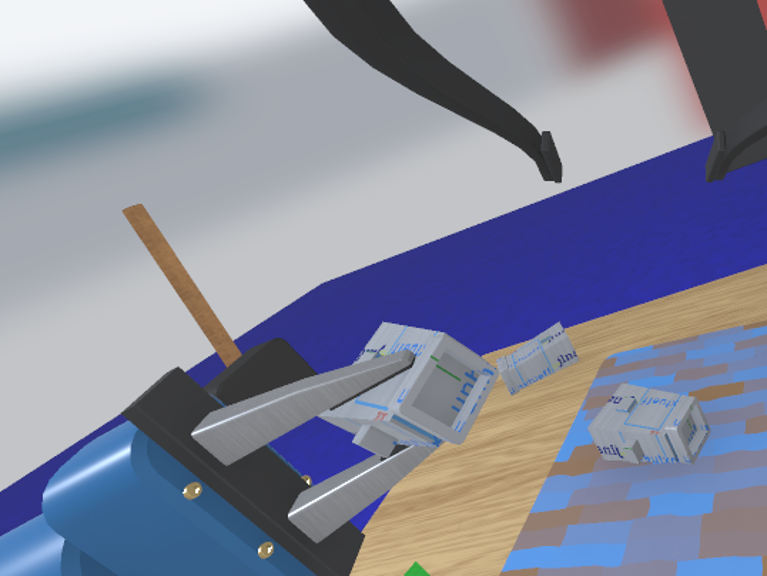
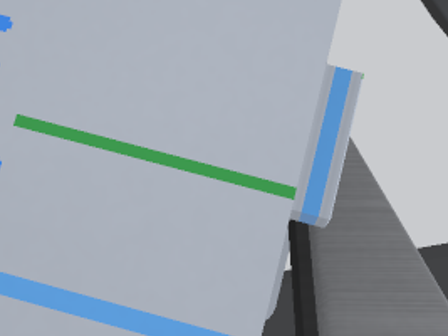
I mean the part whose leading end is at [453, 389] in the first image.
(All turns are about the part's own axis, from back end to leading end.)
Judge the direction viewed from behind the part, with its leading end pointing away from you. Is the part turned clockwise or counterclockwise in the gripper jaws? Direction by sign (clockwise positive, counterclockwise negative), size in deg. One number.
14

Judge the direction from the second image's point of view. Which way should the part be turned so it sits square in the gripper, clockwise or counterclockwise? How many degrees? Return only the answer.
14 deg counterclockwise

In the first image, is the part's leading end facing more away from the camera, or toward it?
toward

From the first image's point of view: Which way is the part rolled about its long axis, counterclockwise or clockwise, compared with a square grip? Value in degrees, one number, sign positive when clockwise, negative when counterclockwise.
-14
